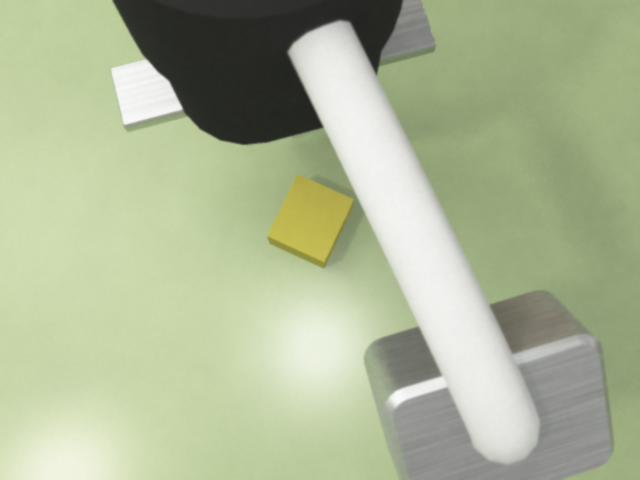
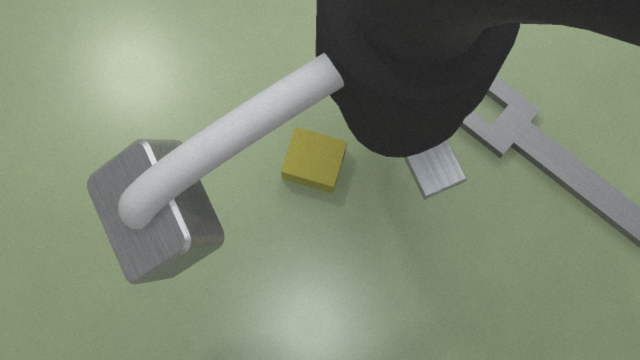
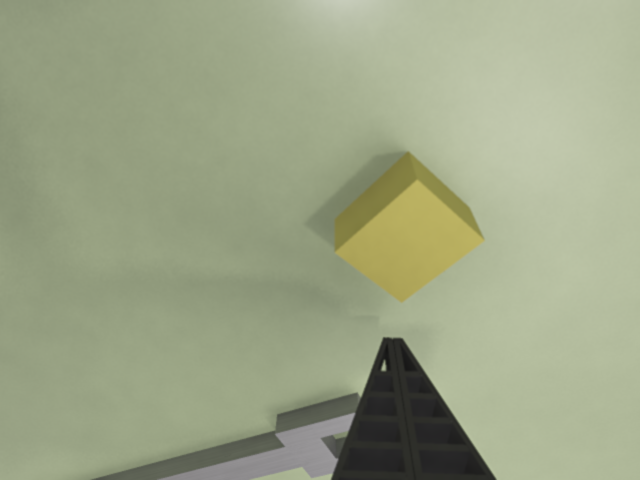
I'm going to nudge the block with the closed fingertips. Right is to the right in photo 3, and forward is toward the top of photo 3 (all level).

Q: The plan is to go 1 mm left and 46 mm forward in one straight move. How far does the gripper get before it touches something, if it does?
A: About 18 mm
